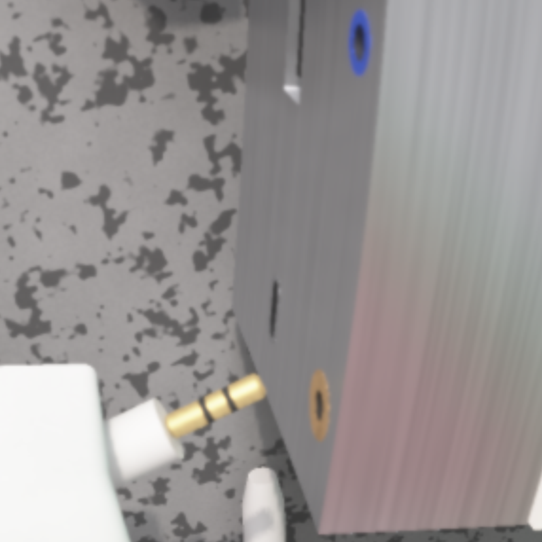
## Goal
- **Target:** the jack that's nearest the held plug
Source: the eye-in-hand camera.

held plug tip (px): (262, 383)
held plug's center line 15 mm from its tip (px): (161, 431)
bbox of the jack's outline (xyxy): [315, 390, 323, 420]
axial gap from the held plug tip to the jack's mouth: 6 mm
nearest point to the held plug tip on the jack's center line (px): (274, 406)
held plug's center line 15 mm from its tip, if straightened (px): (150, 385)
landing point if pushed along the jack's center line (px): (305, 383)
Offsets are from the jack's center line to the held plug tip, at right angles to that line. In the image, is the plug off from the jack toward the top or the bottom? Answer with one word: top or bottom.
top
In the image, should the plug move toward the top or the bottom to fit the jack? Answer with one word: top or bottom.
bottom
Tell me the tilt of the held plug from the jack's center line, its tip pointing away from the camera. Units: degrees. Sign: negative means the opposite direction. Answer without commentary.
-17
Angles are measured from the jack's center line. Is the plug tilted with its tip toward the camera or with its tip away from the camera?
It's tilted 17° with its tip toward the camera.
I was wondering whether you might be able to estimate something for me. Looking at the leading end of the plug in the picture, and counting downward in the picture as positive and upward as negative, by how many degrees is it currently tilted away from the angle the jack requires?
-24°
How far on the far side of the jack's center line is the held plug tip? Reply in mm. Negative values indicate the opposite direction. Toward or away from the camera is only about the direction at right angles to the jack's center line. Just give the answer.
7
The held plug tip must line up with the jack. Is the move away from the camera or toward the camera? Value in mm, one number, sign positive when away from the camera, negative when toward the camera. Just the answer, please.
-7
